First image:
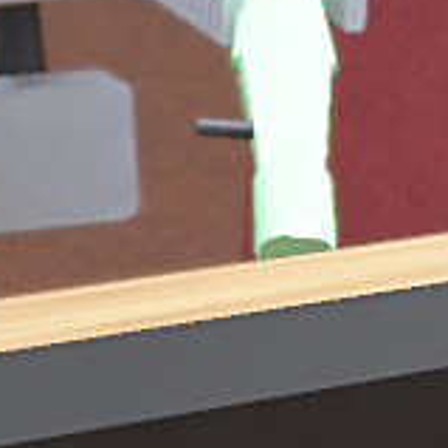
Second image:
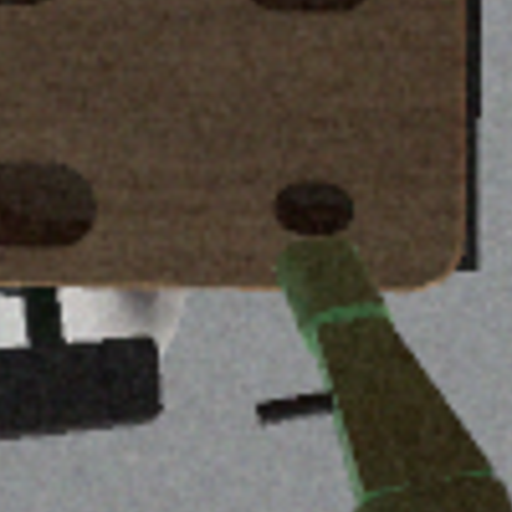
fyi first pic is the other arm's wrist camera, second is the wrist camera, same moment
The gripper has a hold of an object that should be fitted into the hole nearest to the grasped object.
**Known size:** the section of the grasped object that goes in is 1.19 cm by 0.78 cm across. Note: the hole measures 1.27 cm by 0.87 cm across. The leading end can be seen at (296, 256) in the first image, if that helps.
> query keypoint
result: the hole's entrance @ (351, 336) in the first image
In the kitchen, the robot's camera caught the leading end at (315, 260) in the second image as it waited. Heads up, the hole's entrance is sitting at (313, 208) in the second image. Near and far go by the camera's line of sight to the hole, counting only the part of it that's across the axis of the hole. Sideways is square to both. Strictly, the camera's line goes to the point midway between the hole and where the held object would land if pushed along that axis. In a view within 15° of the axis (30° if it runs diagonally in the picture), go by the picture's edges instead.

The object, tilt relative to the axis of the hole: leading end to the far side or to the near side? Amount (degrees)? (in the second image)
6 deg to the near side

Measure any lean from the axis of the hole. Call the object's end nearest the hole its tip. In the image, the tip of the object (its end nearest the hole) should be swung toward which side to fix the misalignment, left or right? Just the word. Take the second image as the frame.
right

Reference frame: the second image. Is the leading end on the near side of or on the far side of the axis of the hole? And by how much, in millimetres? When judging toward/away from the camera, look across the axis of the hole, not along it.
2.1 mm to the near side
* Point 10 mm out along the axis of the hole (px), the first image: (321, 301)
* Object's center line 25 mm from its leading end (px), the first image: (289, 152)
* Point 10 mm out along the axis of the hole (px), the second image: (306, 230)
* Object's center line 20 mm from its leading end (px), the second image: (355, 345)
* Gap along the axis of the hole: 25.4 mm
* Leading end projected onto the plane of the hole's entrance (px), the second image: (332, 201)
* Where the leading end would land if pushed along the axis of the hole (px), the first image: (370, 341)

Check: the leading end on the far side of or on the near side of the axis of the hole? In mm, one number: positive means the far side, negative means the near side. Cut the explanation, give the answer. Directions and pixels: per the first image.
2.8

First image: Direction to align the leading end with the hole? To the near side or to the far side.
Near side
